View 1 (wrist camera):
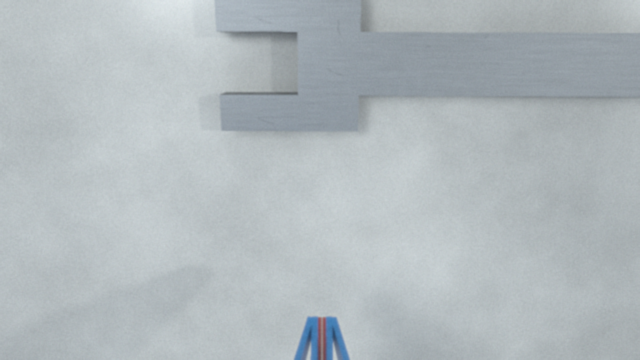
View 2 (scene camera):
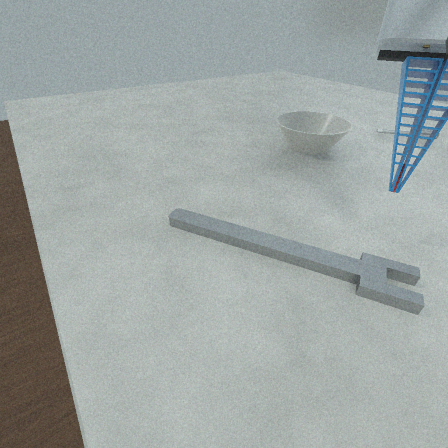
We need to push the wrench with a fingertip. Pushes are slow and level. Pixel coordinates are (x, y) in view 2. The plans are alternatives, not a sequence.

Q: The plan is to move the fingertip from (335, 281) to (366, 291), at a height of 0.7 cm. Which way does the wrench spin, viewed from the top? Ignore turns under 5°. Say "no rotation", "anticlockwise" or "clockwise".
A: no rotation

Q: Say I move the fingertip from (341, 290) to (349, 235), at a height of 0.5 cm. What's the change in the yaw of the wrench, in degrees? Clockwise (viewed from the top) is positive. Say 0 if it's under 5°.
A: -29

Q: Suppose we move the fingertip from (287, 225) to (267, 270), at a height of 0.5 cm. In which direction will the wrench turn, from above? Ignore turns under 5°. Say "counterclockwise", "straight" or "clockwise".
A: counterclockwise

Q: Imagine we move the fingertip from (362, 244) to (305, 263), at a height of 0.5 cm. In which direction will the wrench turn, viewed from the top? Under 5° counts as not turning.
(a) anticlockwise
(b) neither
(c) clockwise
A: c

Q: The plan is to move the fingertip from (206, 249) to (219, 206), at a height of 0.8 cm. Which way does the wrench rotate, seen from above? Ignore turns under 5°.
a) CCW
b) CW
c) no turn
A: b

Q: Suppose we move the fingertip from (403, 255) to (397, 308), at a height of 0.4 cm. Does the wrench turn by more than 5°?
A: Yes

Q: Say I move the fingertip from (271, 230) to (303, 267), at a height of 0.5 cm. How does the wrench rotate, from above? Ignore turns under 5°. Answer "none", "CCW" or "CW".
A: none

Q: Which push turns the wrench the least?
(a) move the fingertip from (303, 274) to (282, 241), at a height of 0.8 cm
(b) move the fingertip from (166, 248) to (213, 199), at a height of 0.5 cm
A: (a)
